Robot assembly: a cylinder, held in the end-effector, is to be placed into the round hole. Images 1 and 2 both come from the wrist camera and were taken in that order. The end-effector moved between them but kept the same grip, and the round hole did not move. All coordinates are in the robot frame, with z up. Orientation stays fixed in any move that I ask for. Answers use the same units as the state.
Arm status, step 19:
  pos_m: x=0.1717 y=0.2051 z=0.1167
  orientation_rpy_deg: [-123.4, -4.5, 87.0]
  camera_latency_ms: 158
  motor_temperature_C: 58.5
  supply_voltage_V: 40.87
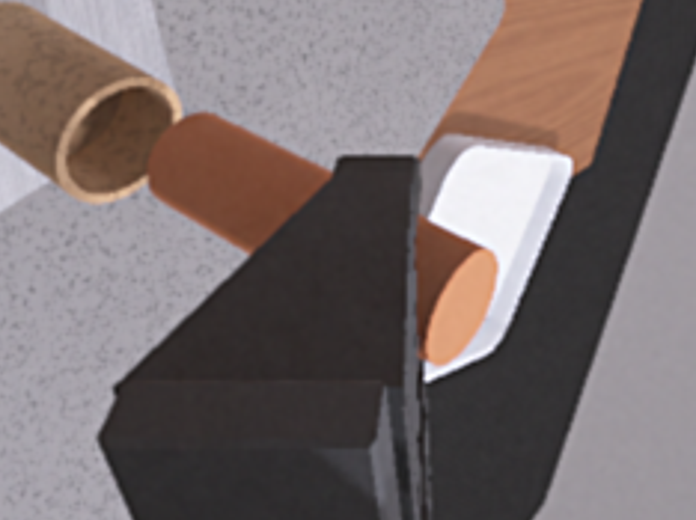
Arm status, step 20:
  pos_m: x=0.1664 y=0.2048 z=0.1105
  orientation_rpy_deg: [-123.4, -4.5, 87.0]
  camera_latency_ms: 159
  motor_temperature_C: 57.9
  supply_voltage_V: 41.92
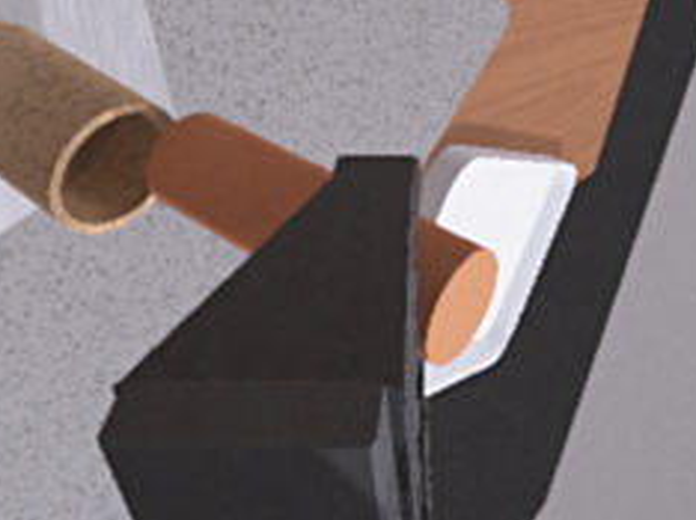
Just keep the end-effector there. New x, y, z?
x=0.1664 y=0.2048 z=0.1105
